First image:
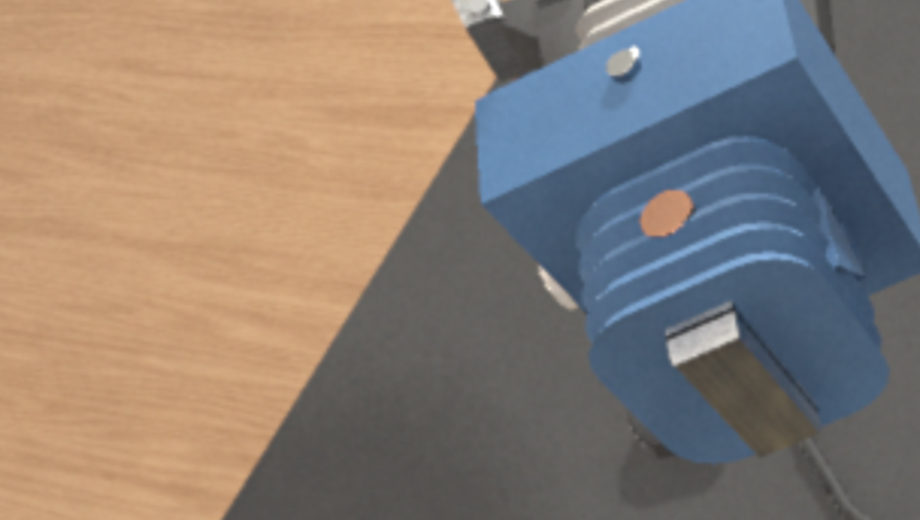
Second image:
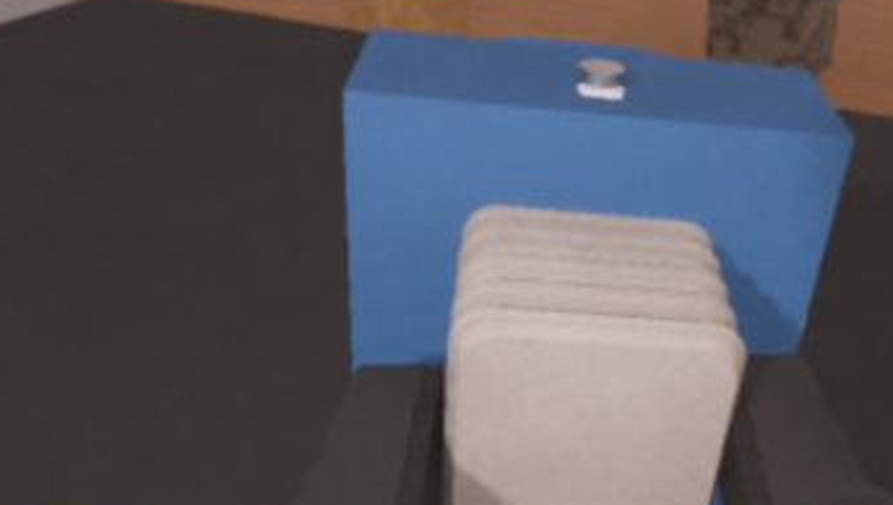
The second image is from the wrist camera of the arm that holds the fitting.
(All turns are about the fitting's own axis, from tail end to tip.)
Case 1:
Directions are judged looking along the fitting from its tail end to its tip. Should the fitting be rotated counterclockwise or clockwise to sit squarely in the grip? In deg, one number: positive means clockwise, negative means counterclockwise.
-7.3
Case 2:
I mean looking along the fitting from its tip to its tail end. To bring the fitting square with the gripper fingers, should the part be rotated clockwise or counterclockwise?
Clockwise
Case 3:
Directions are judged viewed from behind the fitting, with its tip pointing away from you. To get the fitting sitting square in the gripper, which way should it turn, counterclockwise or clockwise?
Counterclockwise
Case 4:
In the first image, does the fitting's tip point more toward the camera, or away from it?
Toward
